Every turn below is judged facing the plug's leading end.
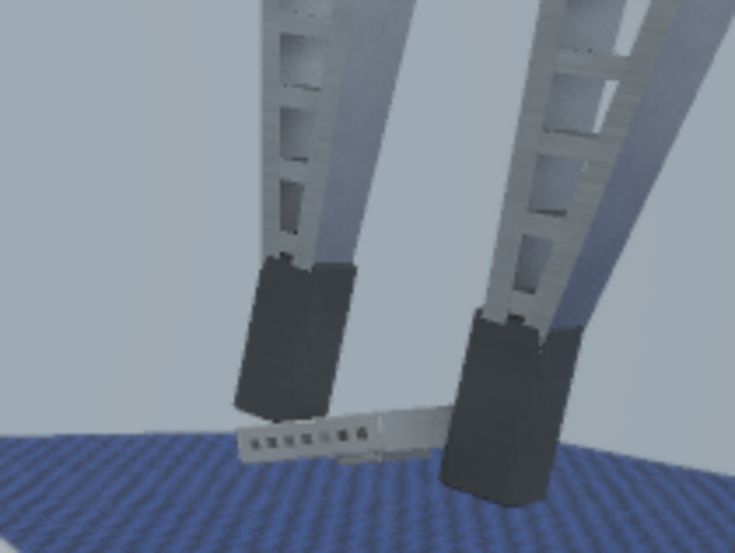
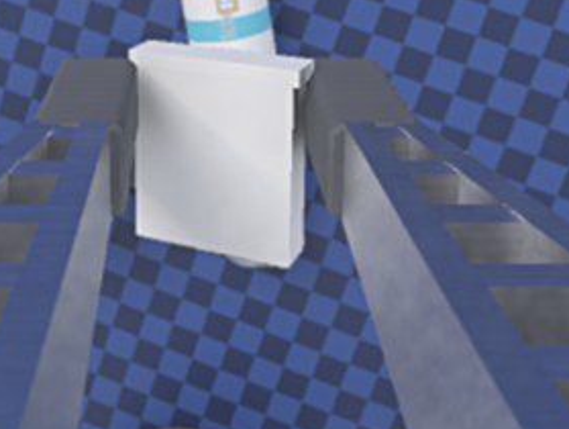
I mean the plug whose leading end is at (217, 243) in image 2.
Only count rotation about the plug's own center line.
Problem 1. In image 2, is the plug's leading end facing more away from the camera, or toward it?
away

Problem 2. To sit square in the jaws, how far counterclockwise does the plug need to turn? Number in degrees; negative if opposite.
-25.3

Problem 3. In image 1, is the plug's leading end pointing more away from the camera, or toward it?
toward
